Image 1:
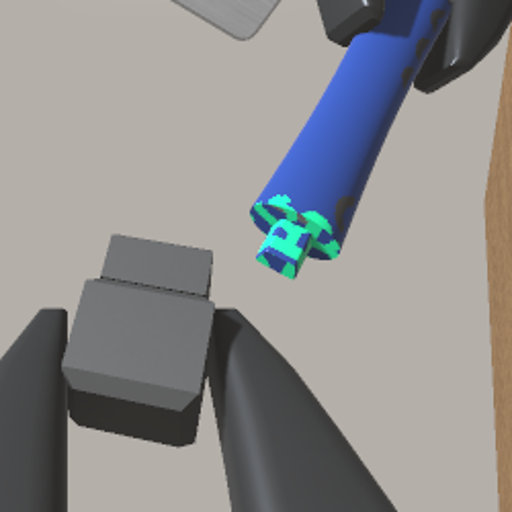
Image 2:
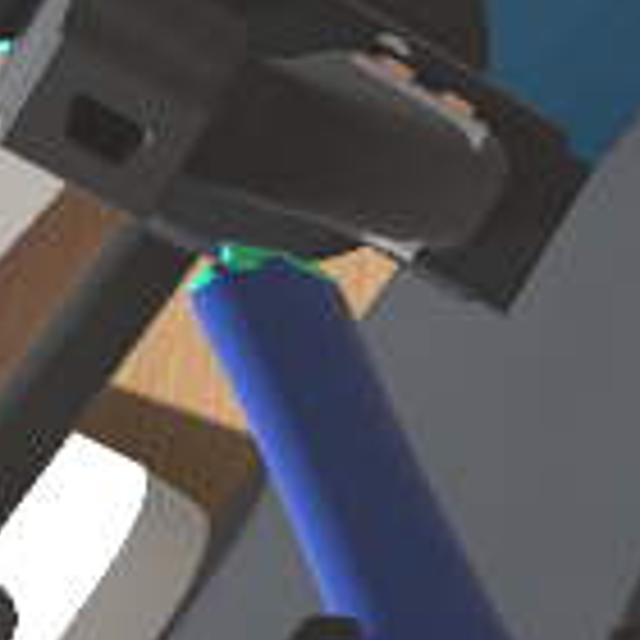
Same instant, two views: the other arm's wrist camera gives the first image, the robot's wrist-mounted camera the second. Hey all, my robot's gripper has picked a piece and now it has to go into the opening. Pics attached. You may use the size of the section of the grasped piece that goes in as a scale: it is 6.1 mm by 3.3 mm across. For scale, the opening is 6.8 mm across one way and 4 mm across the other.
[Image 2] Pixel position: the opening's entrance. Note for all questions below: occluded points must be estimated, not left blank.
[103, 132]
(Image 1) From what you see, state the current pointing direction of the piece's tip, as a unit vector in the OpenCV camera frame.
[-0.50, 0.63, -0.60]
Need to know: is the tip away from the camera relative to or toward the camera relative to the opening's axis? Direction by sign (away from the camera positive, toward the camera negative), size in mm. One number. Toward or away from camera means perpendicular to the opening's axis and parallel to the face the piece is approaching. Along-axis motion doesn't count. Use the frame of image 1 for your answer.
-4
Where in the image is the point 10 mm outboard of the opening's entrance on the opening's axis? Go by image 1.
[174, 208]
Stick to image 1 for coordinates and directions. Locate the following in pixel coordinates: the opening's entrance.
[162, 263]
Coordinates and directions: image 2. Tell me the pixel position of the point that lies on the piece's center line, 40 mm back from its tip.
[389, 559]
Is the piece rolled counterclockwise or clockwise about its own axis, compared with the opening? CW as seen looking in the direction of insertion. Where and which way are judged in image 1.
Counterclockwise
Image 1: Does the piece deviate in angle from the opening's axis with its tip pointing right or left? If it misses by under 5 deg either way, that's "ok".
Left
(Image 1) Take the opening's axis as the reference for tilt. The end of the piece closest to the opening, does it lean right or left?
It leans left.
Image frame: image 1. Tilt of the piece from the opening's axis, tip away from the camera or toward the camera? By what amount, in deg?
Toward, 3.3 deg
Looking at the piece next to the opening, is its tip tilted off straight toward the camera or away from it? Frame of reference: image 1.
Its tip is tilted off toward the camera.
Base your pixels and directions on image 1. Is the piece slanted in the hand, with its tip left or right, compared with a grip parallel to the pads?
Left
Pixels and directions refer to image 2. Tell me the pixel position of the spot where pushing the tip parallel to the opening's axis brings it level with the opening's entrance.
[250, 254]
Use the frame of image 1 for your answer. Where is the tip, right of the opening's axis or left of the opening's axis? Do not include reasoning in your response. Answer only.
Right
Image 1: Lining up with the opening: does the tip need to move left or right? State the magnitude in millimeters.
Left, 16 mm
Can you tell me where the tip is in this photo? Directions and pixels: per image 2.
[249, 259]
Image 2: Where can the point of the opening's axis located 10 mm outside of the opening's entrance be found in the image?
[90, 183]
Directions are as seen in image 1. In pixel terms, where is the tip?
[277, 264]
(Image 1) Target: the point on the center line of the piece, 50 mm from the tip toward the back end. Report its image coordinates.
[385, 55]
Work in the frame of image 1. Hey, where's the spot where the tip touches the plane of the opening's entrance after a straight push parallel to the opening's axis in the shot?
[276, 270]
